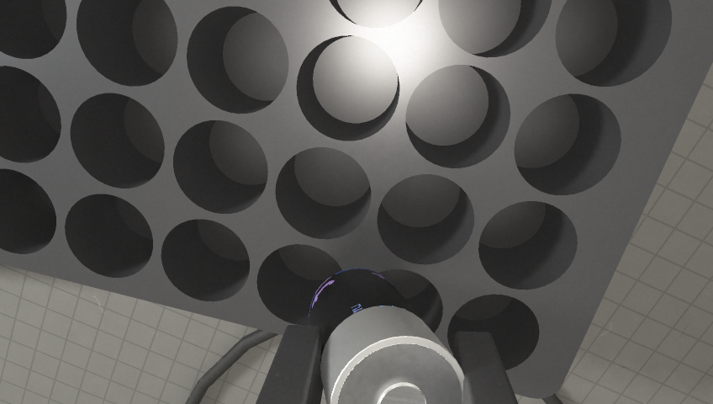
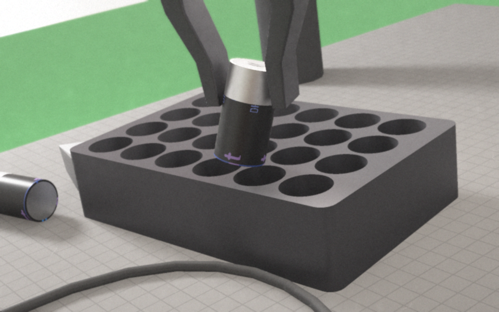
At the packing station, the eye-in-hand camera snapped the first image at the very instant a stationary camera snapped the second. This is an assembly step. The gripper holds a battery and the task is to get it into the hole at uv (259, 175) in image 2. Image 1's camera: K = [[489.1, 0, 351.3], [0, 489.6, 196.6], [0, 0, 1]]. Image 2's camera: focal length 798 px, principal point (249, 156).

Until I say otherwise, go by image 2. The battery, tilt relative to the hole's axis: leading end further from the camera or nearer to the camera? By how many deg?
3° nearer

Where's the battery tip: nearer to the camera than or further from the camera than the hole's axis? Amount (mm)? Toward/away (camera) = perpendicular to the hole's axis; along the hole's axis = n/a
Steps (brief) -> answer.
Image 2: leading end at (239, 158), hole at (259, 175)
Image 1: leading end at (355, 313), hole at (397, 310)
Let g be the gap along the axis, d the offset away from image 2's camera, and s the offset to the right in image 2
s ≈ -11.1 mm
In image 2 it looks 12.3 mm out along the axis: 0.93 g + 0.37 d = 12.3
In image 1 it looks 1.0 mm out along the axis: 0.51 g - 0.77 d - 0.39 s = 1.0
Solving: g = 9.1 mm, d = 10.4 mm
Answer: 10.4 mm further

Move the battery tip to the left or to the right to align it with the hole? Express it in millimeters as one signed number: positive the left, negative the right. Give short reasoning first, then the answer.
Leading end at (239, 158), hole at (259, 175)
Gap along the axis ≈ 9.1 mm
Pushed straight in, it lands at (241, 171)
Its miss has a component of 17.6 px to the left
Scale that way ≈ 1.58 px/mm
Offset = 17.6 / 1.58 = 11.1 mm
Answer: -11.1

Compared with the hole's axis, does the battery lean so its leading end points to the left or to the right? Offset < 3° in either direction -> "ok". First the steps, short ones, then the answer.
Leading end at (239, 158)
50 mm back along its center line: (253, 82)
If it were straight, that would be at (228, 82)
The difference has a component of 24.2 px to the right
At about 1.63 px/mm, that's 24.2 / 1.63 = 14.8 mm
Its back end leans asin(14.8 / 50) = 17° that way, so its leading end points to the left
Answer: Left

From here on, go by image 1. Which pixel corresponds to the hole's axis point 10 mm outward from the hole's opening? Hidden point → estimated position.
(397, 325)

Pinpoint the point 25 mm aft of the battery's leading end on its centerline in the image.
(369, 342)

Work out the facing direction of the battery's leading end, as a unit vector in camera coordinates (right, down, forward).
[-0.16, -0.11, 0.98]

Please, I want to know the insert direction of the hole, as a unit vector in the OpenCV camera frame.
[0.07, -0.31, 0.95]

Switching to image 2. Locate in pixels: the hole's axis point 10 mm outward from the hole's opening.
(257, 160)

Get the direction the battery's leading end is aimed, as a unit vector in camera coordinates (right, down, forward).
[-0.17, 0.94, 0.28]

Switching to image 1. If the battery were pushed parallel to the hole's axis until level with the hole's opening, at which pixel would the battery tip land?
(357, 300)
